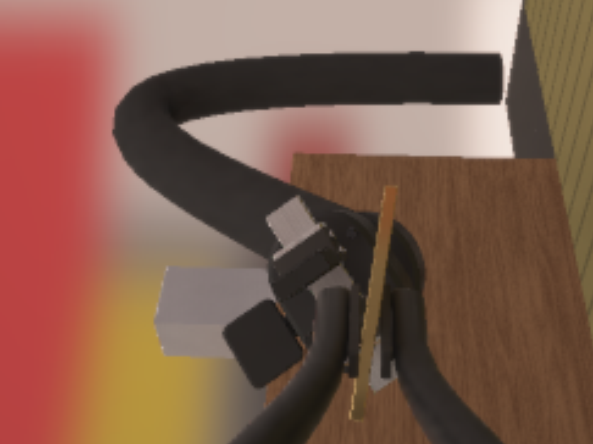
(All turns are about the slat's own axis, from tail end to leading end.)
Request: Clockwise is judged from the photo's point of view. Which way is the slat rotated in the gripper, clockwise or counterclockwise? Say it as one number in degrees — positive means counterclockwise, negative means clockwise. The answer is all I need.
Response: -8
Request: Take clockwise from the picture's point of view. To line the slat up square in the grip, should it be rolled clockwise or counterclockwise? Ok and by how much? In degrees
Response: Counterclockwise, 8 degrees
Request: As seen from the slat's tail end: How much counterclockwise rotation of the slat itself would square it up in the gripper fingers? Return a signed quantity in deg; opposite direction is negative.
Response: +8
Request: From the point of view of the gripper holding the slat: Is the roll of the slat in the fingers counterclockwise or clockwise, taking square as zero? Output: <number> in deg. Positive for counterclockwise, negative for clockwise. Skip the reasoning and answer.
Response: -8
